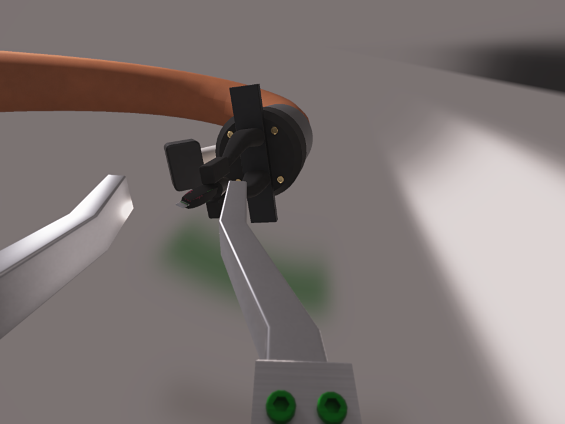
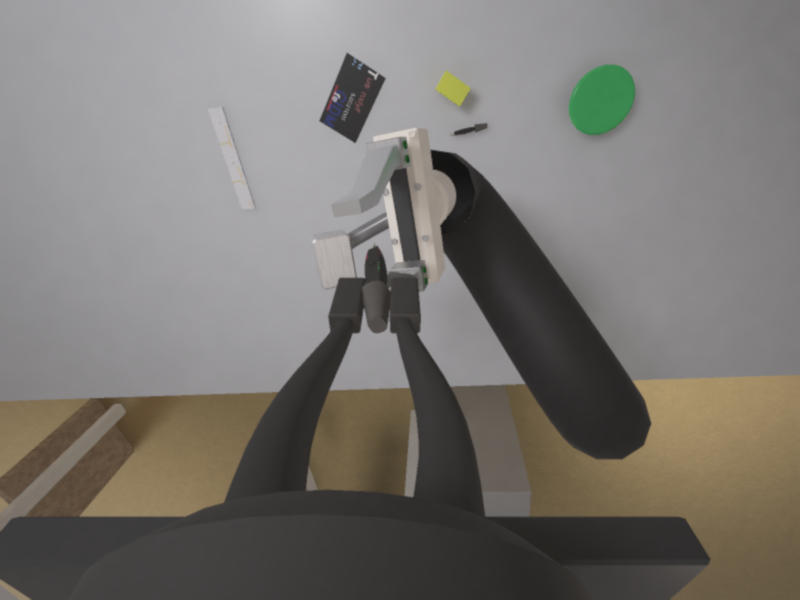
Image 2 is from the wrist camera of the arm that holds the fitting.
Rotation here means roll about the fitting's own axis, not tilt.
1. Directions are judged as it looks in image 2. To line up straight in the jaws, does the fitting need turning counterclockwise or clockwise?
Clockwise
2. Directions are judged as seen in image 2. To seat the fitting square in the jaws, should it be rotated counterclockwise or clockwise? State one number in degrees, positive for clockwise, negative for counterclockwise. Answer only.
+25
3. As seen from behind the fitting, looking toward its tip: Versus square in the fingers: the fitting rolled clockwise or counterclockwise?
Counterclockwise
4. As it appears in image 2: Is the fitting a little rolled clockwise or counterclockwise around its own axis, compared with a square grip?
Counterclockwise
